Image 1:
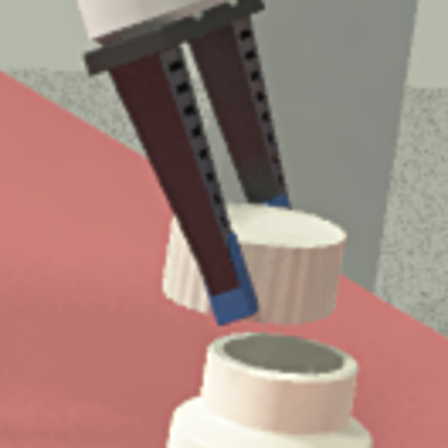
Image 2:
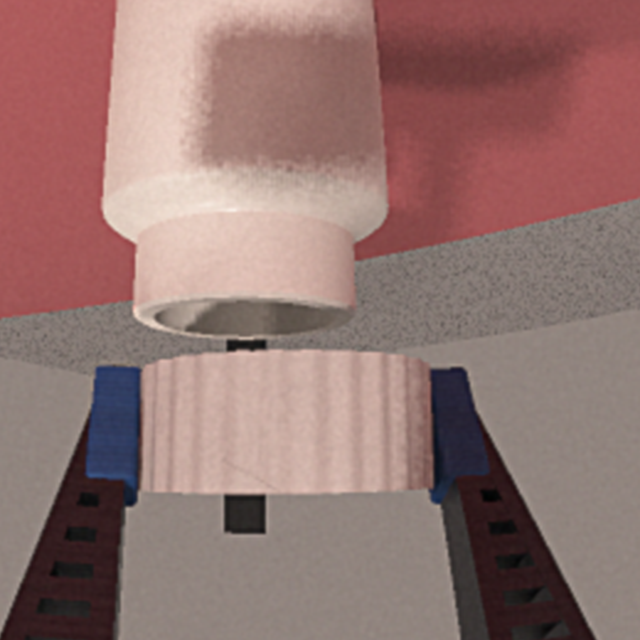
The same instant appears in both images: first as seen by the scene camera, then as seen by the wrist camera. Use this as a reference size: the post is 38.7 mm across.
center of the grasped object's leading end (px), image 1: [248, 298]
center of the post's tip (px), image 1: [284, 354]
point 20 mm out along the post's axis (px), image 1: [296, 277]
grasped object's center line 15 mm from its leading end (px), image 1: [257, 240]
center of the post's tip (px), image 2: [244, 320]
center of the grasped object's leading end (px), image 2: [286, 372]
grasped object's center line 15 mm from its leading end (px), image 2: [285, 466]
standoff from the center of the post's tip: 11 mm
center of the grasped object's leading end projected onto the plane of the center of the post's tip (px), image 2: [285, 305]
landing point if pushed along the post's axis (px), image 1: [242, 340]

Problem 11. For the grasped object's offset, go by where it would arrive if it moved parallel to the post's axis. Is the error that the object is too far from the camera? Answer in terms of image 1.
Yes

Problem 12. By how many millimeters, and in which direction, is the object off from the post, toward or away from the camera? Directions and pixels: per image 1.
8 mm away from the camera

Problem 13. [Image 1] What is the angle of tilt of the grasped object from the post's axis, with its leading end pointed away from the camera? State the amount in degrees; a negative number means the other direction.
0

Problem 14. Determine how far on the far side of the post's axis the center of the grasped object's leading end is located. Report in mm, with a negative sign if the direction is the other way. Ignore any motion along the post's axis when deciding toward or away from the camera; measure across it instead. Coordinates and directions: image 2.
-12

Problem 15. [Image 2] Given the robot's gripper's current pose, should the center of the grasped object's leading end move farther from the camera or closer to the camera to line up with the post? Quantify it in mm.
farther, 12 mm

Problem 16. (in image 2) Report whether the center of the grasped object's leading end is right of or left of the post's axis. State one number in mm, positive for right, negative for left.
7

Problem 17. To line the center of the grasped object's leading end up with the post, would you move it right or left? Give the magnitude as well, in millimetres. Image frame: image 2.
left, 7 mm
